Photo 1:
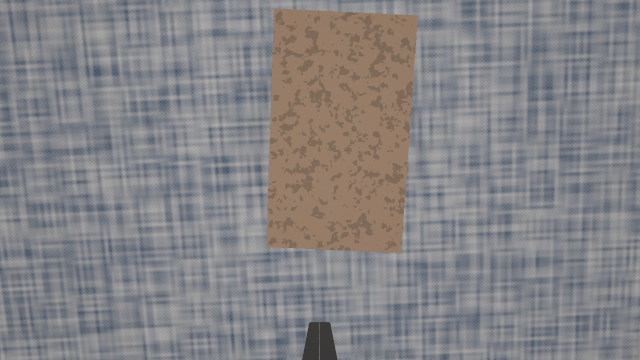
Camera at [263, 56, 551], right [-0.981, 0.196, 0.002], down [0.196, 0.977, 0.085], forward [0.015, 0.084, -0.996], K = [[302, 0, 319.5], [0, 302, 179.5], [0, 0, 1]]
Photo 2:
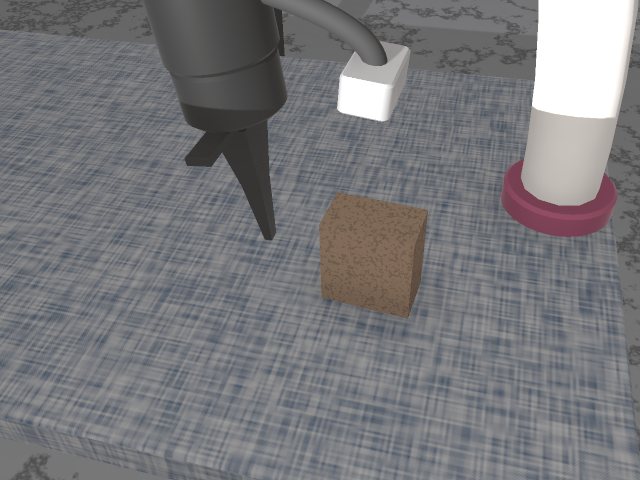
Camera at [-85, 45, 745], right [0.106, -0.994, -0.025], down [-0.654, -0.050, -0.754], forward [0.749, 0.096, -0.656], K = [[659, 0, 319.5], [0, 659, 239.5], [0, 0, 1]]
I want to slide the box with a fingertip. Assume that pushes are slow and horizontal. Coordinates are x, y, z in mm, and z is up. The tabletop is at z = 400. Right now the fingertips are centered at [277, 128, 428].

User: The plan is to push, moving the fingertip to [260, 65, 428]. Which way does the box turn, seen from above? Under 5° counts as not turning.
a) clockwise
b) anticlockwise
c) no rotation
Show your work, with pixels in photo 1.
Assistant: The push goes from [319, 326] to [330, 175].
In photo 1, it goes mostly up.
The center of mass is at [333, 140].
The push's line passes through the center of mass.
Pushing up, through the center of mass, slides it with almost no turn.
Answer: c
